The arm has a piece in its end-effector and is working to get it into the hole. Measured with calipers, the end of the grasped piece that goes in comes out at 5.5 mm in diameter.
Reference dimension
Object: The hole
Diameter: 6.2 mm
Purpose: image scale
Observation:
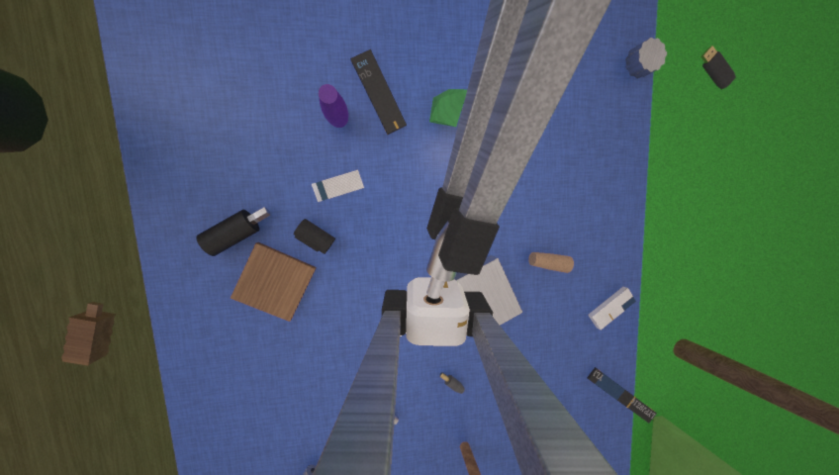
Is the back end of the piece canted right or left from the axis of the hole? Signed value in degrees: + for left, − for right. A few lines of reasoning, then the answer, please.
Leading end at [432, 295]
10 mm back along its center line: [439, 274]
If it were straight, that would be at [434, 273]
The difference has a component of 6.0 px right
At about 2.64 px/mm, that's 6.0 / 2.64 = 2.3 mm
Its back end leans asin(2.3 / 10) = 13° that way, so its leading end points left
Final answer: -13
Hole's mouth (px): [433, 299]
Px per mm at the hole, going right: 2.5
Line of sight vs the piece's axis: 56°
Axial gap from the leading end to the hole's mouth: 2.2 mm
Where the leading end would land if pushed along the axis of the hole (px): [432, 300]
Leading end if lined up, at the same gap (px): [433, 294]
